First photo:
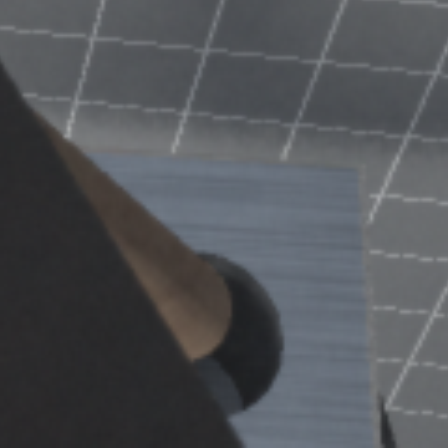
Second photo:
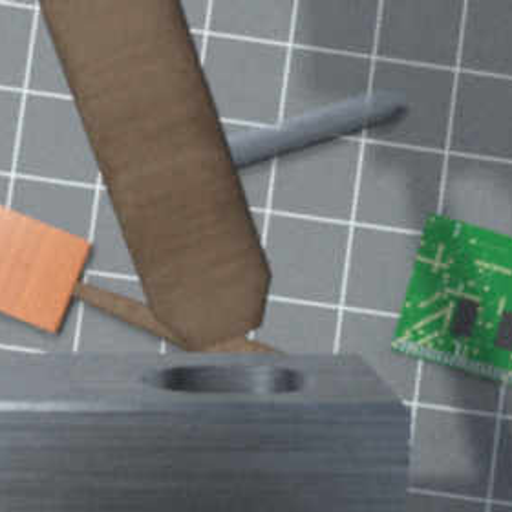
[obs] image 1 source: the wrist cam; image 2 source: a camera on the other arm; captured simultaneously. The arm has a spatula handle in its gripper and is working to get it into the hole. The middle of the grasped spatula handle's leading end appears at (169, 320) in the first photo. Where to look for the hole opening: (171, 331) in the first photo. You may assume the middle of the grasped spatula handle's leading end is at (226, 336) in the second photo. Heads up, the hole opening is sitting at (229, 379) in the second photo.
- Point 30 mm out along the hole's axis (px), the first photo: (196, 235)
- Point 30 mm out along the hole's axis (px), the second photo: (236, 36)
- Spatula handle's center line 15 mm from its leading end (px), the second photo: (171, 179)
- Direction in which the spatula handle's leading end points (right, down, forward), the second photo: [0.34, 0.91, 0.23]
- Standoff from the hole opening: 4 mm
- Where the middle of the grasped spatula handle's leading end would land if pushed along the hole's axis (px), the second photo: (225, 379)
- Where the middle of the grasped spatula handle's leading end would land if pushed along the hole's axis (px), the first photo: (166, 331)

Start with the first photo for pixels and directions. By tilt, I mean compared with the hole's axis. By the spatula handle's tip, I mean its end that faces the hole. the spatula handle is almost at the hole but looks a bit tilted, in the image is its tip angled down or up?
its tip is angled down.

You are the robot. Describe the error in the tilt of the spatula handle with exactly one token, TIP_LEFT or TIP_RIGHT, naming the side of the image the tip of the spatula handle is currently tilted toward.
TIP_RIGHT

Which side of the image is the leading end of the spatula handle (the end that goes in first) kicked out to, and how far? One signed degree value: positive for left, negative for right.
-20°

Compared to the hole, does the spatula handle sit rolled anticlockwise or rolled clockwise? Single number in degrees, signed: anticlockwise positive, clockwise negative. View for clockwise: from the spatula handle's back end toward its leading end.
-2

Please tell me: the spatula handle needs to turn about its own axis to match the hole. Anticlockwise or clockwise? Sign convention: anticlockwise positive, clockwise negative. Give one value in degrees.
2
